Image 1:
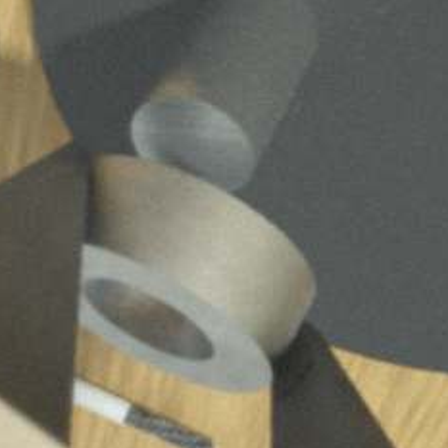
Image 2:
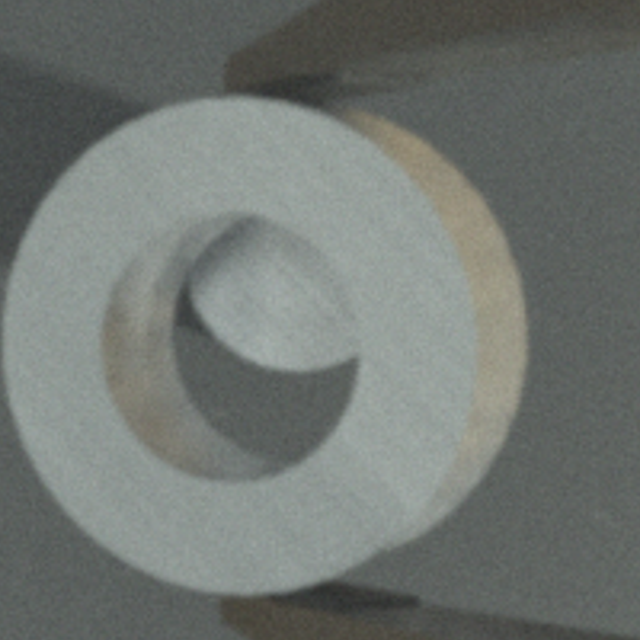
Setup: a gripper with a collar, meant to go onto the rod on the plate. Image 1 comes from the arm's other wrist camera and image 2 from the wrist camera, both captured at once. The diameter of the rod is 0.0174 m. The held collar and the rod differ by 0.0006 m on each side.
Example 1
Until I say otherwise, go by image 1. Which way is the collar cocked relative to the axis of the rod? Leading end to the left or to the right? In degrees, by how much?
Right, 1°

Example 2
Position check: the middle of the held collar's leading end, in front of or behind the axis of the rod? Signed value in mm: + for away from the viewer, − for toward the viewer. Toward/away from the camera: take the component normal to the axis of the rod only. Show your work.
Leading end at x=194, y=235, rod at x=191, y=147
Gap along the axis ≈ 11.9 mm
Pushed straight on, it lands at x=226, y=174
Its miss has a component of 7.7 px away from the viewer
Scale that way ≈ 5.1 px/mm
Offset = 7.7 / 5.1 = 1.5 mm
Answer: 1.5

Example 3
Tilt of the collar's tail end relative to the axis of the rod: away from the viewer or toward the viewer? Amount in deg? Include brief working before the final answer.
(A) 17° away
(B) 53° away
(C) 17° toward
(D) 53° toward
Leading end at x=194, y=235
10 mm back along its center line: x=158, y=300
If it were straight, that would be at x=164, y=290
The difference has a component of 14.4 px away from the viewer
At about 4.83 px/mm, that's 14.4 / 4.83 = 3.0 mm
Its tail end leans asin(3.0 / 10) = 17° that way, so its leading end points toward the viewer
Answer: A

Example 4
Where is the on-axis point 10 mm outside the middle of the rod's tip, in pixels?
x=163, y=197

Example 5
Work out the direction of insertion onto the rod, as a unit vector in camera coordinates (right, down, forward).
[0.38, -0.67, 0.64]

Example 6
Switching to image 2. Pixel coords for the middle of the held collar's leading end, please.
x=290, y=336

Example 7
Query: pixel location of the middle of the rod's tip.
x=297, y=259

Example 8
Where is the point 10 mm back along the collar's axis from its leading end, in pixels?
x=242, y=345

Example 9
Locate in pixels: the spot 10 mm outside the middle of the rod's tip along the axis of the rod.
x=292, y=254

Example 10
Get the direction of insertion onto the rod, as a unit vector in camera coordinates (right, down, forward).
[0.25, -0.01, 0.97]

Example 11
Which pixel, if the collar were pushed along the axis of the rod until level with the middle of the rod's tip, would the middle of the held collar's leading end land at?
x=297, y=336
